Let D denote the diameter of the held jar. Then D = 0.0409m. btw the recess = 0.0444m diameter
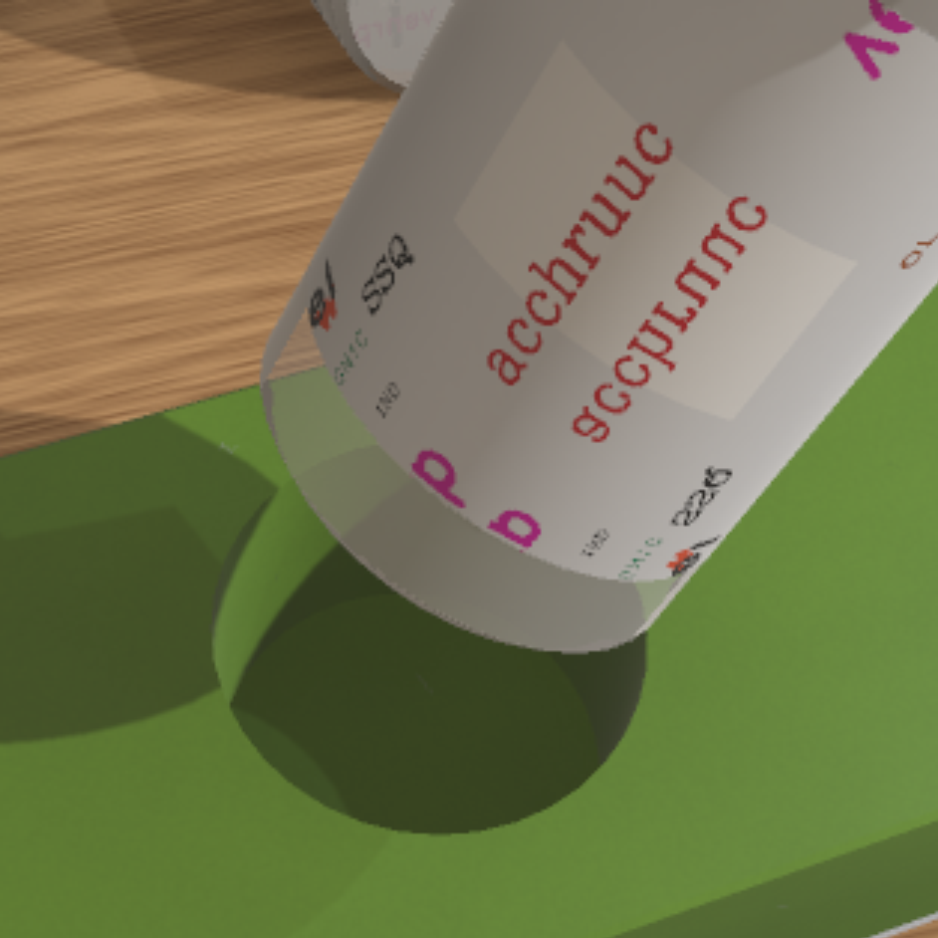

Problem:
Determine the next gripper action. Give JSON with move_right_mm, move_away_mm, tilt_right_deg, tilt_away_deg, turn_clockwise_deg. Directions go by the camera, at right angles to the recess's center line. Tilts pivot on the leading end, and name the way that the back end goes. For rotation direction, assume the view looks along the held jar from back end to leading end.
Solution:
{"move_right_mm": -0.8, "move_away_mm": 1.3, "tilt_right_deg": -21, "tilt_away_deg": -21, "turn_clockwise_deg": 0}
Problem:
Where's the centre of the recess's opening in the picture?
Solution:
[431, 631]
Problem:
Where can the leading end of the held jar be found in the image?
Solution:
[464, 483]
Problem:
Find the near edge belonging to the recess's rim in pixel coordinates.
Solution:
[400, 831]
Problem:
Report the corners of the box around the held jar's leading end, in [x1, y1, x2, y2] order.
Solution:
[272, 327, 639, 647]
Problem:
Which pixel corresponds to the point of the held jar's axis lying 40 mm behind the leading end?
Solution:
[727, 100]
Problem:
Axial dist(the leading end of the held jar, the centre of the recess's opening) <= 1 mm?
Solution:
No
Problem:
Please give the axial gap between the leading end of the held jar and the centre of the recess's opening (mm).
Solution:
29.4 mm
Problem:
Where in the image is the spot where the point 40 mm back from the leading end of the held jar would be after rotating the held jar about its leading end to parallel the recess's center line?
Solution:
[517, 161]
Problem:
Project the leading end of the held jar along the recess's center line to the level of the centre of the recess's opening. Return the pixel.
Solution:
[438, 644]
